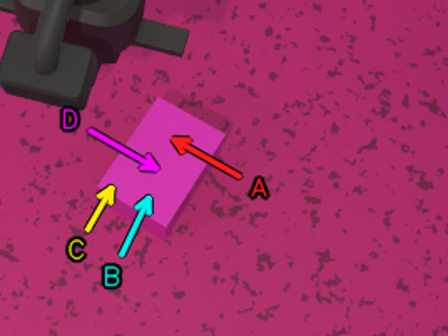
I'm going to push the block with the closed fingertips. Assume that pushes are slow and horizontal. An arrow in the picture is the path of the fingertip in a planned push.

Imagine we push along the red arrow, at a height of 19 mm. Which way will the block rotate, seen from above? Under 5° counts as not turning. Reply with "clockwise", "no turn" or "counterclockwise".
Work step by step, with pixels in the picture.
The push goes from [239, 176] to [174, 139].
In the picture, it goes mostly left.
The center of mass is at [161, 167].
The push's line passes above the center of mass.
Pushing left, above the center of mass, turns it counterclockwise.
Answer: counterclockwise
